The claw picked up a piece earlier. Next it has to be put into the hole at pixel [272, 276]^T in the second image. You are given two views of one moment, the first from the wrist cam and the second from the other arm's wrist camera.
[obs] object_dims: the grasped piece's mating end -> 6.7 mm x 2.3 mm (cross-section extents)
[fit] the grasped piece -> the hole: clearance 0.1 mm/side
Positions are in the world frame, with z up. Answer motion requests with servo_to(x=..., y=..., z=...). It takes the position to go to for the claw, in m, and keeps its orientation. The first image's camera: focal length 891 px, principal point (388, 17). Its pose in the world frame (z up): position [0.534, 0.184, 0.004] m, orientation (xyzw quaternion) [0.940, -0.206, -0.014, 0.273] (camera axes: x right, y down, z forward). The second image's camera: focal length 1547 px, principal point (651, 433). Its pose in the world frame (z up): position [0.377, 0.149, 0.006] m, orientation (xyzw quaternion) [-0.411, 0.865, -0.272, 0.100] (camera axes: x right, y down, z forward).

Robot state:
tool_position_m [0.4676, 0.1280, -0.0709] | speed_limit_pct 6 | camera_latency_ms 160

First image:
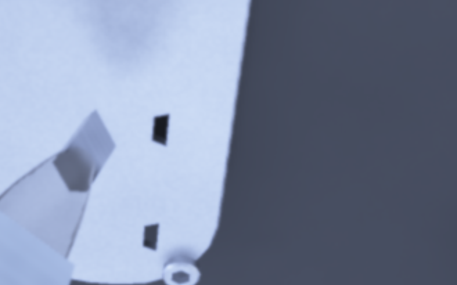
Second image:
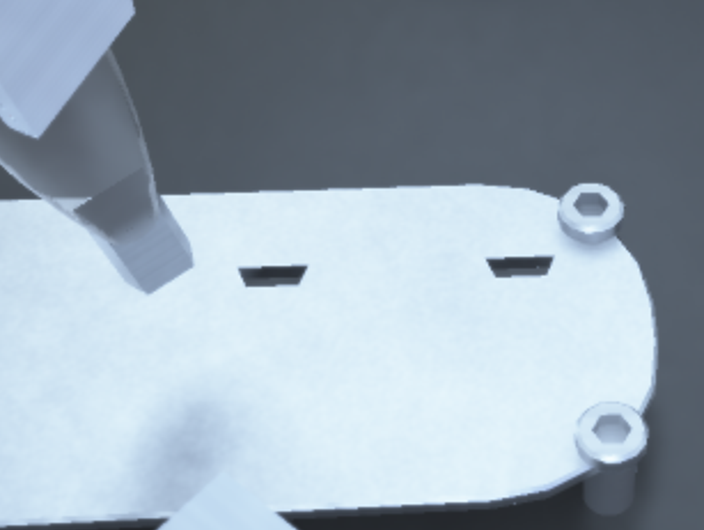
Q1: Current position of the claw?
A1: [0.4676, 0.1280, -0.0709]
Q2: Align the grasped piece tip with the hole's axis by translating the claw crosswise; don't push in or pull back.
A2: servo_to(x=0.4699, y=0.1173, z=-0.0709)
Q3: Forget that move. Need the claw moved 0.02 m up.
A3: servo_to(x=0.4676, y=0.1280, z=-0.0509)
